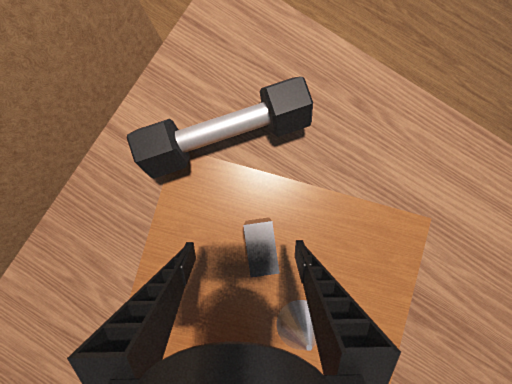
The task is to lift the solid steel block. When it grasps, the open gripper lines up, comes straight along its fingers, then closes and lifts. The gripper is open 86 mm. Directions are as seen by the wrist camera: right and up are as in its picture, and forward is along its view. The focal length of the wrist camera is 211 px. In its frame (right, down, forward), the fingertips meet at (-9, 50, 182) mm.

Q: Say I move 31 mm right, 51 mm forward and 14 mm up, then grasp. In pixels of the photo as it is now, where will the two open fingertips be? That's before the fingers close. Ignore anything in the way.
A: (236, 225) and (314, 223)

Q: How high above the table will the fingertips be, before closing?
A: 19 mm

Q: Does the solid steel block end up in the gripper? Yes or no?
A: Yes
